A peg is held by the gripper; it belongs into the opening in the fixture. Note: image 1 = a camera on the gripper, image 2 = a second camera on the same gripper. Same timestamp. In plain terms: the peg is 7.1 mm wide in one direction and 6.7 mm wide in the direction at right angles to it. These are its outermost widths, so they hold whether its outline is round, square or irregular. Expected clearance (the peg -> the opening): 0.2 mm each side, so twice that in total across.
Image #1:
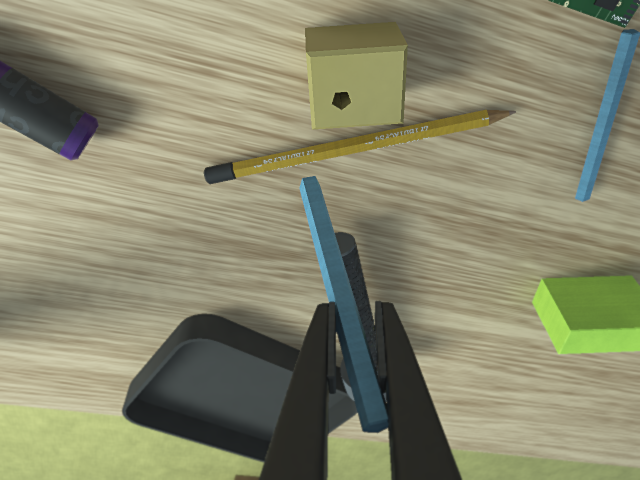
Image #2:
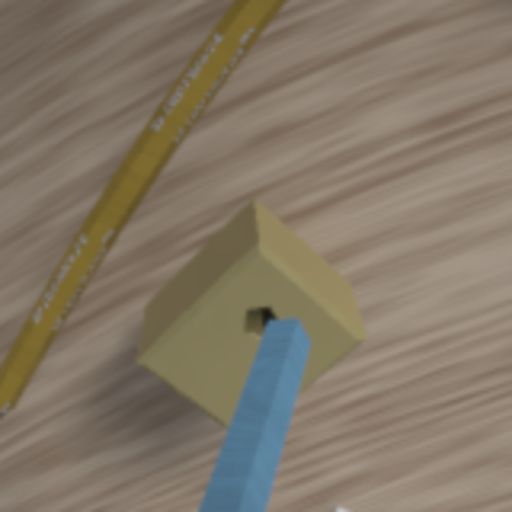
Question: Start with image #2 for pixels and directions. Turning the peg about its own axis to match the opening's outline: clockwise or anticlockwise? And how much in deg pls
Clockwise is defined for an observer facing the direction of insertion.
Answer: 0 deg
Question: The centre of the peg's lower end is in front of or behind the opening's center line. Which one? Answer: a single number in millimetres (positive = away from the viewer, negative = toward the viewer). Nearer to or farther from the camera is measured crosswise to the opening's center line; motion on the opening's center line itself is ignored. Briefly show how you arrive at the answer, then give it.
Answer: Image #2: tip at [287, 335], opening at [261, 322]
Image #1: tip at [309, 182], opening at [341, 100]
Let g be the gap along the axis, d the offset away from image #2's camera, and s the offset to the right in image #2
s ≈ 4.1 mm
In image #2 it looks 2.3 mm out along the axis: 0.44 g + 0.9 d - 0.02 s = 2.3
In image #1 it looks 24.3 mm out along the axis: 0.41 g - 0.62 d - 0.67 s = 24.3
Solving: g = 40.2 mm, d = -17.0 mm
Answer: -17.0
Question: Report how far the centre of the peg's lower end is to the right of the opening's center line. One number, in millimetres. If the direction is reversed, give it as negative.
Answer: 4.1
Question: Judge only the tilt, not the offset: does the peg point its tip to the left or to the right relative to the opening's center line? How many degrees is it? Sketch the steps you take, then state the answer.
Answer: Tip at [287, 335]
30 mm back along its center line: [250, 448]
If it were straight, that would be at [303, 448]
The difference has a component of 51.9 px to the left
At about 8.3 px/mm, that's 51.9 / 8.3 = 6.3 mm
Its back end leans asin(6.3 / 30) = 12° that way, so its tip points to the right
Answer: right, 12 deg
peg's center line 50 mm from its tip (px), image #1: [342, 302]
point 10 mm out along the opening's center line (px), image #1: [343, 111]
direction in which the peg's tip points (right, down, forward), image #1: [-0.21, -0.73, 0.65]
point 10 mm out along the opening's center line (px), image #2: [263, 345]
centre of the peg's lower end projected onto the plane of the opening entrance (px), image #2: [272, 242]
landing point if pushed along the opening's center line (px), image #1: [307, 127]
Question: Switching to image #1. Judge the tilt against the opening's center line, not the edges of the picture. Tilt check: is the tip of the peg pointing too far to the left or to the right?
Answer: left
